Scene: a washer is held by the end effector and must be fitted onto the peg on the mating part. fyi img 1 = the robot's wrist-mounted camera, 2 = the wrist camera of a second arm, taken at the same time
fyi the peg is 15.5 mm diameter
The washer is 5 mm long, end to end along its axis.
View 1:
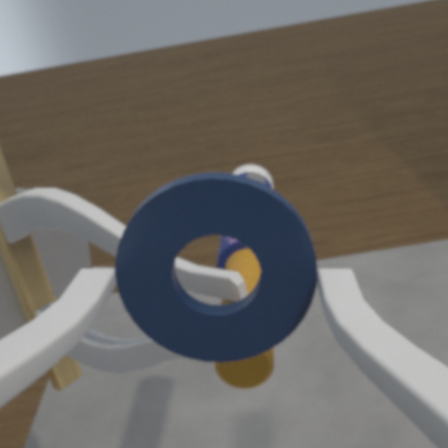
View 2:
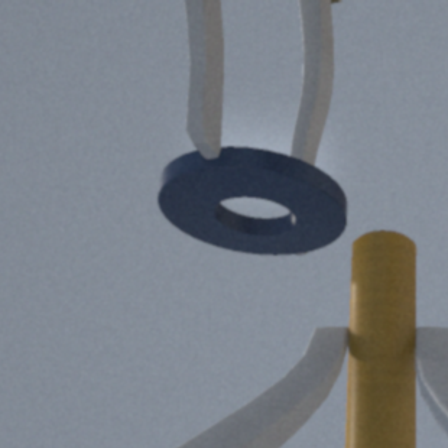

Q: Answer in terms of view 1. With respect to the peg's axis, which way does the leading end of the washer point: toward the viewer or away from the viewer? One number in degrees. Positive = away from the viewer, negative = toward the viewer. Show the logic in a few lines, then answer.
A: Leading end at (218, 266)
10 mm back along its center line: (215, 286)
If it were straight, that would be at (215, 286)
The difference has a component of 0.0 px toward the viewer
At about 4.23 px/mm, that's 0.0 / 4.23 = 0.0 mm
Its back end leans asin(0.0 / 10) = 0° that way
So: 0

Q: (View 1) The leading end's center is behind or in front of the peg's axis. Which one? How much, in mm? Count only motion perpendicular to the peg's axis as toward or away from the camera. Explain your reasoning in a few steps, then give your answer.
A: View 1: leading end at (218, 266), peg at (244, 366)
View 2: leading end at (255, 217), peg at (384, 242)
Let g be the gap along the axis, d the offset away from view 1's camera, and s the offset to the right in view 1
s ≈ -8.1 mm
In view 1 it looks -22.3 mm out along the axis: 0.54 g + 0.84 d + 0.04 s = -22.3
In view 2 it looks 5.0 mm out along the axis: 0.9 g + 0.14 d - 0.41 s = 5.0
Solving: g = 6.6 mm, d = -30.4 mm
So: 30.4 mm in front

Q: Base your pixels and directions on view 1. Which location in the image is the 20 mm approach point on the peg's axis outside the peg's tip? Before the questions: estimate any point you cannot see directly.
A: (242, 415)

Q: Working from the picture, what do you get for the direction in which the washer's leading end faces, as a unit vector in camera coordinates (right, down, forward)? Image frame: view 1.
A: [-0.02, -0.40, 0.91]

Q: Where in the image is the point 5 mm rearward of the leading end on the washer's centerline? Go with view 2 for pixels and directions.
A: (256, 199)

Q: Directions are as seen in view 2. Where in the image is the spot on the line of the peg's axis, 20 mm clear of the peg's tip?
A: (385, 169)

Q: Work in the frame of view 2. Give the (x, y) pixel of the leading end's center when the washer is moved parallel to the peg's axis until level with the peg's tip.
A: (253, 243)

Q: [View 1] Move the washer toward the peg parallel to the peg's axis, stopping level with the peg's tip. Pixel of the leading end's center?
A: (219, 255)
